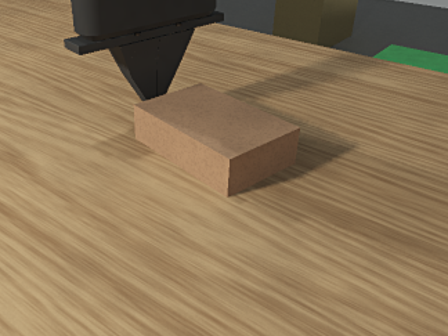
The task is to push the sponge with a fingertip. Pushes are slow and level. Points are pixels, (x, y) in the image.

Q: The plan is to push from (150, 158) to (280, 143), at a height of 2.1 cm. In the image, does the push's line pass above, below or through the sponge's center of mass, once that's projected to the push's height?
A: Below it

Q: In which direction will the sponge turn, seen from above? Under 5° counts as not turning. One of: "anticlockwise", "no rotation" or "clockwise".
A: anticlockwise
